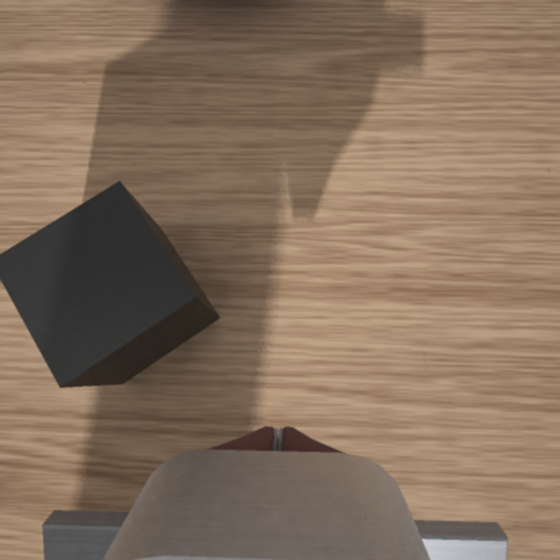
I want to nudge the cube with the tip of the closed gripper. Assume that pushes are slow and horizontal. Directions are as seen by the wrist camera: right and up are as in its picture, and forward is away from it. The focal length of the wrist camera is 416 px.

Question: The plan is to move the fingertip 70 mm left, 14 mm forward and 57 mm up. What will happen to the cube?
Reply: It slides along with almost no turn.
